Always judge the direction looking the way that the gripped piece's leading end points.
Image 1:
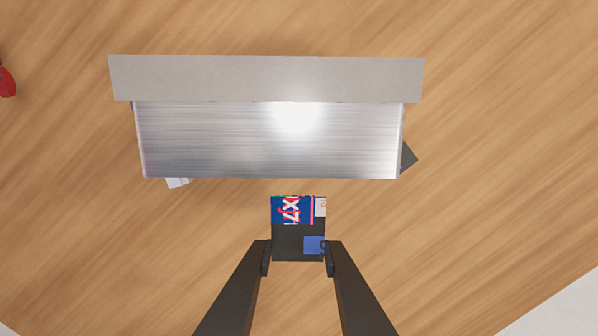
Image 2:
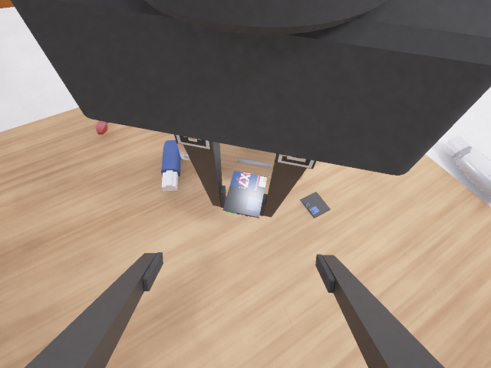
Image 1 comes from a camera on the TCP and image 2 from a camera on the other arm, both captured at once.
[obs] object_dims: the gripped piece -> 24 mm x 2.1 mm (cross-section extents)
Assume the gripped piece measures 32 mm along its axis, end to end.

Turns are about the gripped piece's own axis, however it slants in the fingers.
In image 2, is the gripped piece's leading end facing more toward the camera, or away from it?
Away
